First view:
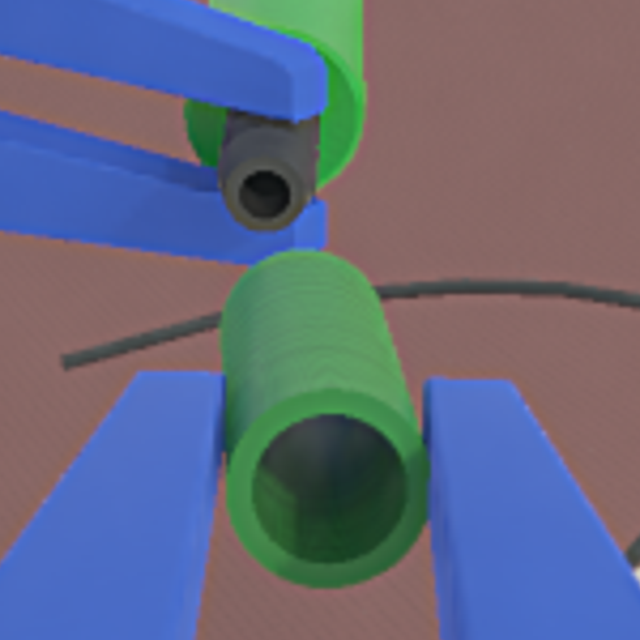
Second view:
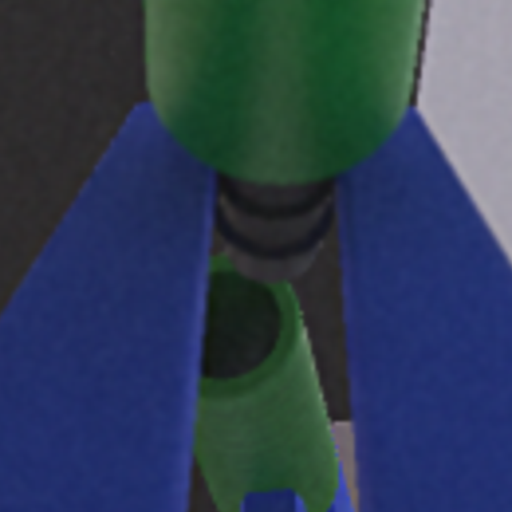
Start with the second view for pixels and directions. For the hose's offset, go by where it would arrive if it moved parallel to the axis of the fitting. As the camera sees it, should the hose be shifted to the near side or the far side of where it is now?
the near side
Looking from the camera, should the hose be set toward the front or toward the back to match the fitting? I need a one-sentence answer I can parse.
It should be set toward the front.
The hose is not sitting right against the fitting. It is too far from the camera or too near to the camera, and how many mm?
Too far from the camera, by 3 mm.
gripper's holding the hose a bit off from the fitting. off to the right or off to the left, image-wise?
to the left
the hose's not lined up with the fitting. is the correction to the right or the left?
to the right
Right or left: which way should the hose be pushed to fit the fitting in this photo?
It should be pushed to the right.
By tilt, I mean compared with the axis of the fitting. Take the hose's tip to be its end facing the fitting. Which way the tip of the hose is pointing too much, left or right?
It points too much to the left.
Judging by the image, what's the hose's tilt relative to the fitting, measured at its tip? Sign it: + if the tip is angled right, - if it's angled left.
-8°
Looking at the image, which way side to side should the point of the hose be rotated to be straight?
Right
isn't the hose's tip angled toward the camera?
yes
